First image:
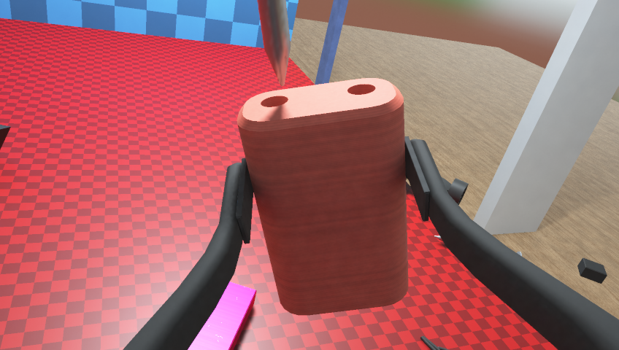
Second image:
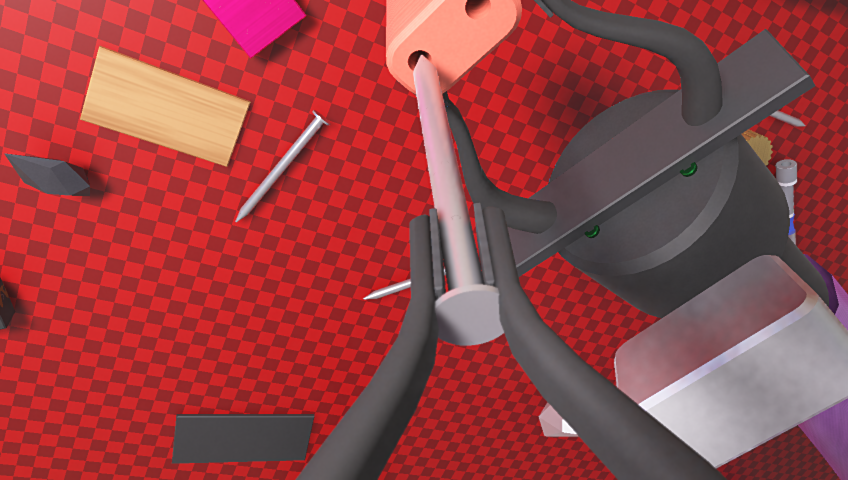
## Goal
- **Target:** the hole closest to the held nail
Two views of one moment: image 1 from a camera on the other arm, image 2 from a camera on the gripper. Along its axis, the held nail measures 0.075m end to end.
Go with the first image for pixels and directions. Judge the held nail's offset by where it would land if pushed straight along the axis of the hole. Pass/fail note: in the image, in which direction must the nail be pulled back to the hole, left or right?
Left
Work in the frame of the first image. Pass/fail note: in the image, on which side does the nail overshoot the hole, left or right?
Right
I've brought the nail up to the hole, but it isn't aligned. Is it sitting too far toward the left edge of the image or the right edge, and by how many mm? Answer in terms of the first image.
The right edge, 2 mm
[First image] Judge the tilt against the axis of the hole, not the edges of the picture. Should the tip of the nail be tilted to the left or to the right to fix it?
The tip should be tilted to the right.
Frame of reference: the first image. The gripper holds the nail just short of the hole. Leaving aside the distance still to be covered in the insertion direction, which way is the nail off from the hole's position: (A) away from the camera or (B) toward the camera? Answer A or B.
A
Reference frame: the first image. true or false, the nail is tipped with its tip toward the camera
false
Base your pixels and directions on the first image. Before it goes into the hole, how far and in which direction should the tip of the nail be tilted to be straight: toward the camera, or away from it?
2° toward the camera
